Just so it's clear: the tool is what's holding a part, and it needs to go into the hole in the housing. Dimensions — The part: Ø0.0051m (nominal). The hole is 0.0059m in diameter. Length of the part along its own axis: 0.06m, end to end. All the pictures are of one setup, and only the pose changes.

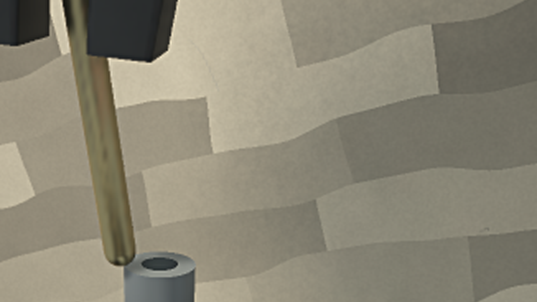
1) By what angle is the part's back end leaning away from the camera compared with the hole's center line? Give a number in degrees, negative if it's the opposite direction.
2.4

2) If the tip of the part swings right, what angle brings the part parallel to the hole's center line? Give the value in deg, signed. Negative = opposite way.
-7.9

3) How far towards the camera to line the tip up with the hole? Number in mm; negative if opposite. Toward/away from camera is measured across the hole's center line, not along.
-2.0
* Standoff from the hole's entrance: 0.5 mm

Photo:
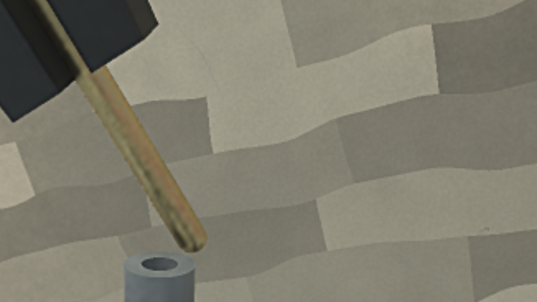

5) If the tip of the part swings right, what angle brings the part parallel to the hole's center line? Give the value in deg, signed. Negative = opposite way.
-31.7

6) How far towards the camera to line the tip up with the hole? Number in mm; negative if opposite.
3.7
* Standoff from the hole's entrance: 1.2 mm

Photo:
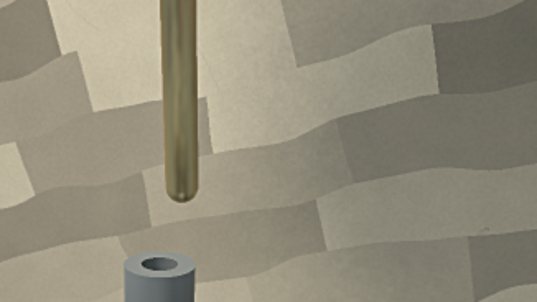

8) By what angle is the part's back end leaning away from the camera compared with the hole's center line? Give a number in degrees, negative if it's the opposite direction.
-1.9

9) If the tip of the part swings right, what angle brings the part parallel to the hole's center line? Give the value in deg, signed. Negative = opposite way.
-2.4

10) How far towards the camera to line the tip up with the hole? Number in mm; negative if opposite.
0.6
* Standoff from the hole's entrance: 10.1 mm

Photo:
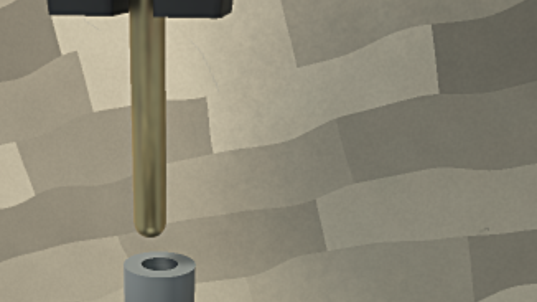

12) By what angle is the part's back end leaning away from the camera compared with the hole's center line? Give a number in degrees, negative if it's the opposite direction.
-0.3

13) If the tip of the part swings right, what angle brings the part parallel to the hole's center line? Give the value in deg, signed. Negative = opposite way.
-1.0

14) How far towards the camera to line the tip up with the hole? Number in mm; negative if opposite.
0.0
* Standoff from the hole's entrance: 4.5 mm

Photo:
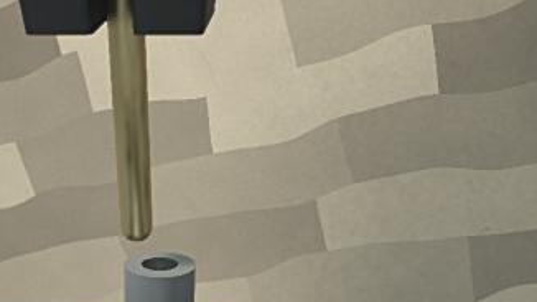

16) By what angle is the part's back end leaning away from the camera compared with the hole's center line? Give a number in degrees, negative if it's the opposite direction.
-7.4

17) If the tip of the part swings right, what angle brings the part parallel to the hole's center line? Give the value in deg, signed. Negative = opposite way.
-2.3

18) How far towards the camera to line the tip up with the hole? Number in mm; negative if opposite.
-0.4
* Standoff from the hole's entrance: 4.2 mm

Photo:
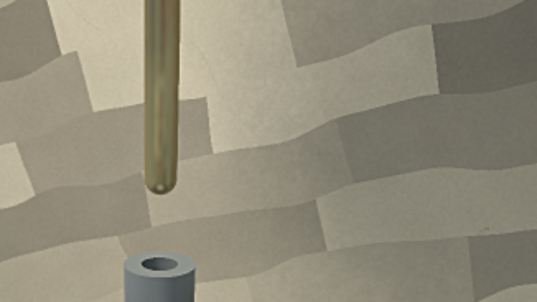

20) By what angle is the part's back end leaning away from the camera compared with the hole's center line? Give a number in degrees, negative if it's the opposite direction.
0.0

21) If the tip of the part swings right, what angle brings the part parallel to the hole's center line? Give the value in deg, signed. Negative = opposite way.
0.0

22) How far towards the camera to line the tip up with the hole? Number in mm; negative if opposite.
0.0
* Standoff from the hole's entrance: 11.4 mm

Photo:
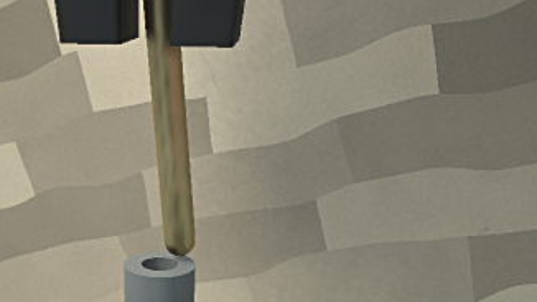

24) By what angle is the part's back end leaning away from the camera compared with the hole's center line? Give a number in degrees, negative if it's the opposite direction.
6.6

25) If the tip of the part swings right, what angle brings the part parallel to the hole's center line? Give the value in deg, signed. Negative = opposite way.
-5.7

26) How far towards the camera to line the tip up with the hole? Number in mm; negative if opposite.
2.3
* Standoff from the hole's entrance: 0.6 mm

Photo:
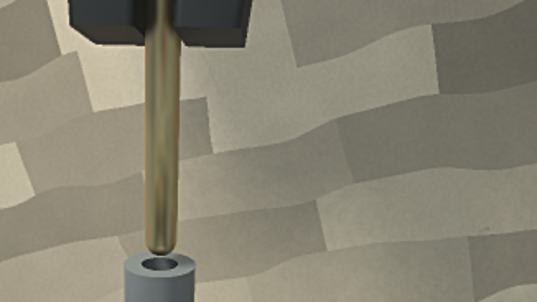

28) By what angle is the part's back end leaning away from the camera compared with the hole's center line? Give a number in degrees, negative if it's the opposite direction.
0.0

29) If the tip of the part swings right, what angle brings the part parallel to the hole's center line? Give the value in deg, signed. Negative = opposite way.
0.0

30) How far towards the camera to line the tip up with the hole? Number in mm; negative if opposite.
0.2
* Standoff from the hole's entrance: 1.5 mm
